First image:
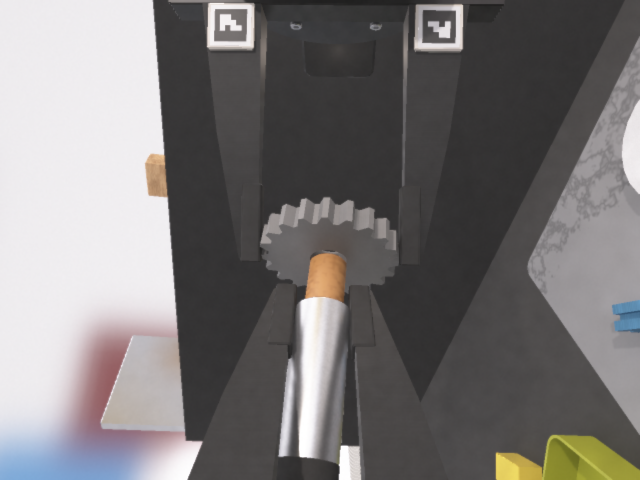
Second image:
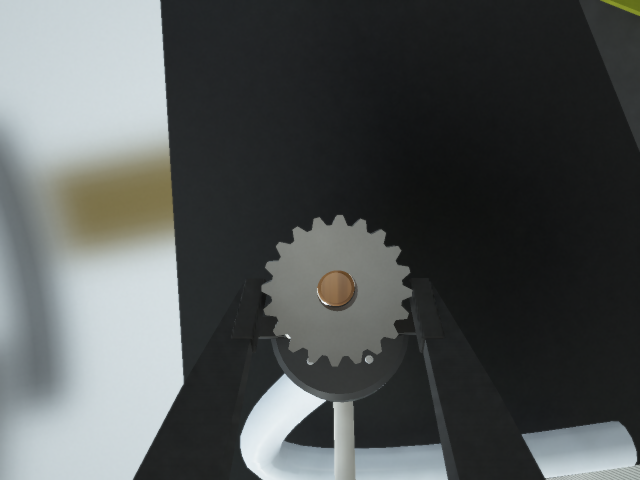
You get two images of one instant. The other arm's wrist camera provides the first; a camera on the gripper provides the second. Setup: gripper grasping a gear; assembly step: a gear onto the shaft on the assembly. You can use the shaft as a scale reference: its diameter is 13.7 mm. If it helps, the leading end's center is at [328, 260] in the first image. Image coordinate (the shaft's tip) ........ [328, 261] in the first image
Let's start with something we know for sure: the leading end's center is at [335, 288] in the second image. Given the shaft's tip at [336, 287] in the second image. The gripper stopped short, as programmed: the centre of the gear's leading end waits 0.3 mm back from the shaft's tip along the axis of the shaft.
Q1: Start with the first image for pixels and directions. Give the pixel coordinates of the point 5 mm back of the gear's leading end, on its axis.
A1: [329, 249]

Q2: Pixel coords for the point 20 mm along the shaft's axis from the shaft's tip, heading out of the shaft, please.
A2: [333, 219]

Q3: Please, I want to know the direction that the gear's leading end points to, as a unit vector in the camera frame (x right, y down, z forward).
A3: [-0.09, 0.81, -0.57]

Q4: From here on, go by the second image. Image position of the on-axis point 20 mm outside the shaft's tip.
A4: [339, 294]

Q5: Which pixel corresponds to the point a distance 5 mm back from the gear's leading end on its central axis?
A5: [336, 289]

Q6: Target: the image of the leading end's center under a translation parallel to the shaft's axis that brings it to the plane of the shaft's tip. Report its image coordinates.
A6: [335, 288]

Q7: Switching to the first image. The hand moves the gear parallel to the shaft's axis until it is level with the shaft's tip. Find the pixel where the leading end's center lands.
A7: [328, 261]
